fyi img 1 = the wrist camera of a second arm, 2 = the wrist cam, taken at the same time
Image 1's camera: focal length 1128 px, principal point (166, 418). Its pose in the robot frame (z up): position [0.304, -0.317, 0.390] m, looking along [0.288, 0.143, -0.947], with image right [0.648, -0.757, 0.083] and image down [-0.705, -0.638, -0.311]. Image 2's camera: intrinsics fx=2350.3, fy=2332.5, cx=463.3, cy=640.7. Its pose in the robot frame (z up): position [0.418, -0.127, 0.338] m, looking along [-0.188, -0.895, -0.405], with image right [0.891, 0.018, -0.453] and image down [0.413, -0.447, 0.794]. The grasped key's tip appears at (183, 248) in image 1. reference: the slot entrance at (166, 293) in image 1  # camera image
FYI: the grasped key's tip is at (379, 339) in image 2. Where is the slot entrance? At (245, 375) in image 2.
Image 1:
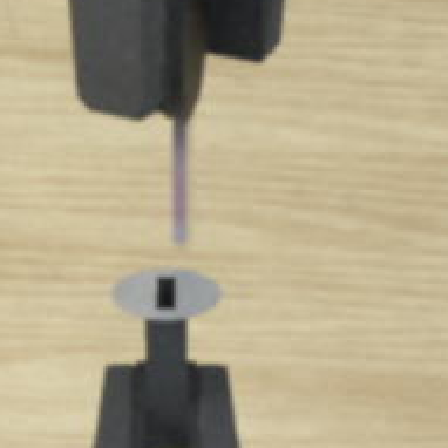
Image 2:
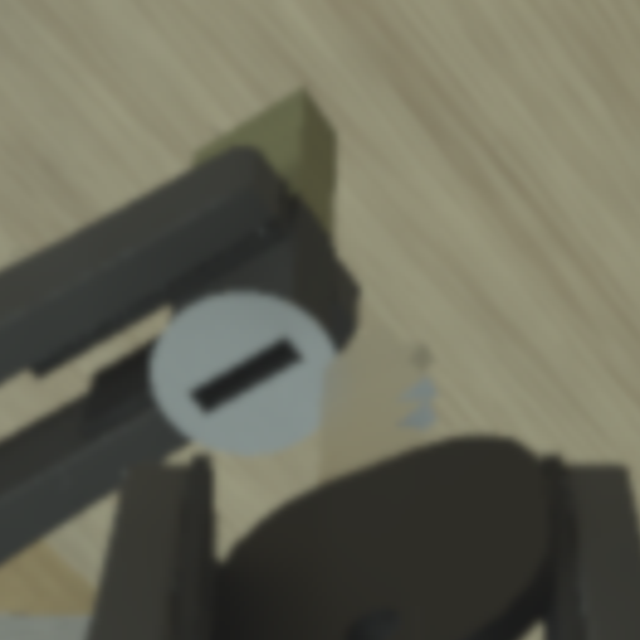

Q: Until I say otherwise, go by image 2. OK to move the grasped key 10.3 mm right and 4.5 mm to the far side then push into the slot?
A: No. That move goes the wrong way. Twist the grasped key 9 deg counterclockwise, as seen from its tail end. Shift the grasped key 10.3 mm left and 4.5 mm to the far side. Then push it straight in.
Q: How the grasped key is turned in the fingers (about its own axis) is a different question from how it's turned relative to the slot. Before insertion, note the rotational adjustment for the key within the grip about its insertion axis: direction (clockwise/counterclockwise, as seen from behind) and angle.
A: Clockwise, 24°
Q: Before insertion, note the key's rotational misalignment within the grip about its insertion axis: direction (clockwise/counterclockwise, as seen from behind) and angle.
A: Counterclockwise, 24°
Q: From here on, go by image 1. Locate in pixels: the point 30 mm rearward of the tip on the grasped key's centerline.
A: (185, 30)
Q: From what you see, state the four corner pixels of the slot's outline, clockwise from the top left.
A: (156, 276), (175, 276), (176, 310), (156, 310)
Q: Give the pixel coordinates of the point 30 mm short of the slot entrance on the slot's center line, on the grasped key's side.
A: (166, 66)
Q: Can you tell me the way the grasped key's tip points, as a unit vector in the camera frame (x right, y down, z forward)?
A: [0.00, 0.83, 0.56]
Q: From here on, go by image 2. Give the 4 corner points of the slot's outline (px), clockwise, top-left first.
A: (186, 392), (286, 334), (305, 359), (205, 415)
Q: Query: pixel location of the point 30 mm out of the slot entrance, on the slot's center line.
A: (227, 594)
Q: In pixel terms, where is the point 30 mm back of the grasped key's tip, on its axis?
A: (380, 556)
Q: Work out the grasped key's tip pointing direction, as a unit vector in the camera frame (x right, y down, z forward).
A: [-0.03, -0.60, 0.80]
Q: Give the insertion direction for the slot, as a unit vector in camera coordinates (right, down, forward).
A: [-0.03, -0.60, 0.80]
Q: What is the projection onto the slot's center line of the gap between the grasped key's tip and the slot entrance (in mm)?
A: 1.3 mm
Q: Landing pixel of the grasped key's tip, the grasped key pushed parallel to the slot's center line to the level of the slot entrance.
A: (379, 331)
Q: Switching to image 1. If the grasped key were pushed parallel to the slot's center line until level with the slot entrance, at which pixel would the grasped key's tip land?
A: (183, 256)
